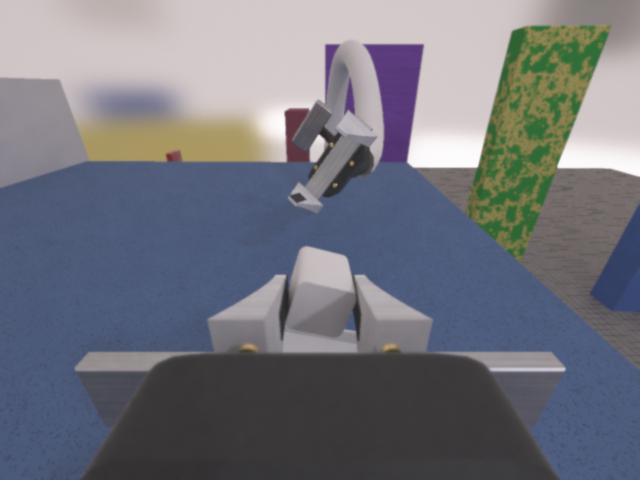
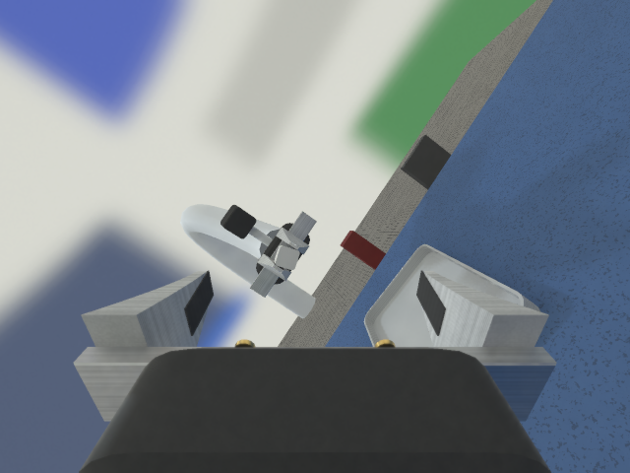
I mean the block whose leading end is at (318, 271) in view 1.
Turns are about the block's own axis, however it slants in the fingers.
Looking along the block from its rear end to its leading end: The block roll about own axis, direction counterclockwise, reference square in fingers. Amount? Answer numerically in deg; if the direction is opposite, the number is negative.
-17

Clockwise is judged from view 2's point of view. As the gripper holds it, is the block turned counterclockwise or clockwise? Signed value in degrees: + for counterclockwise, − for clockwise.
17
